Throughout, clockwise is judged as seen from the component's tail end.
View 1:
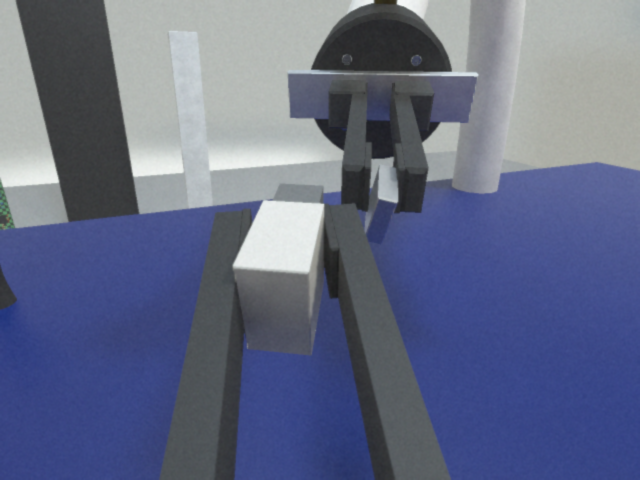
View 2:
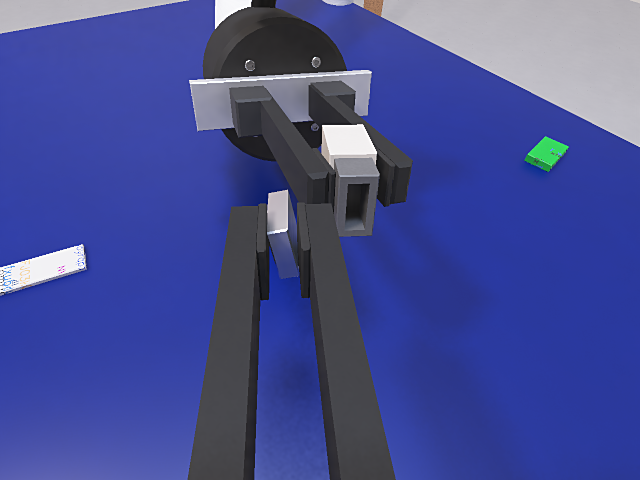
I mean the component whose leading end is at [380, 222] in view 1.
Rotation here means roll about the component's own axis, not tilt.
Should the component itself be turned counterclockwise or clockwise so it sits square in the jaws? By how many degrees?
clockwise, 11°

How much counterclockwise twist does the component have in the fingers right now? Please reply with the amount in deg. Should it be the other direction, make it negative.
11

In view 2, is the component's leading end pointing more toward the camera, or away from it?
away
